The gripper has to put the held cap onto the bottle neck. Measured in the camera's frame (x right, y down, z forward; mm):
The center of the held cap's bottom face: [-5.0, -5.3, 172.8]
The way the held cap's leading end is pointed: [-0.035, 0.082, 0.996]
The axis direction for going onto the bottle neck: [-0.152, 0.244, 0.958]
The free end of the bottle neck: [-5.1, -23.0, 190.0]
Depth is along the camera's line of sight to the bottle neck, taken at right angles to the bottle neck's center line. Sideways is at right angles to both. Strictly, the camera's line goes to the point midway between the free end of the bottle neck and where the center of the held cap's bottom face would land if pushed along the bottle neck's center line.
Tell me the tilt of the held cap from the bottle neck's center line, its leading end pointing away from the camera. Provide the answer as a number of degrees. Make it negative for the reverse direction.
11
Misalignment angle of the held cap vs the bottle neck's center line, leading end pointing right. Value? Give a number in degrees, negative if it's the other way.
3
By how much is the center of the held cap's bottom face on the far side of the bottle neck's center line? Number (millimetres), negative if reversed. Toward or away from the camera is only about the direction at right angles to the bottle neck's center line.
-20.8
